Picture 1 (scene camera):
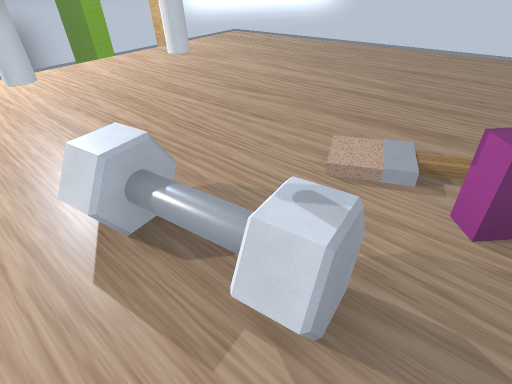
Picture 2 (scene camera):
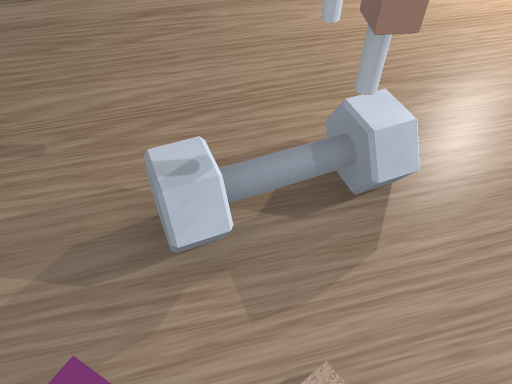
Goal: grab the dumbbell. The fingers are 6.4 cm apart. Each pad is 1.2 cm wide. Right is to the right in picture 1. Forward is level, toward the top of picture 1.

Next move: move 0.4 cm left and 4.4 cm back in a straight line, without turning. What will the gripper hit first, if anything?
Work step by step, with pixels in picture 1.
Path of the gripper's tip: (110, 64) to (55, 94)
Height above the table: 11.1 cm to 11.1 cm
Nothing is in the way.
Answer: Nothing
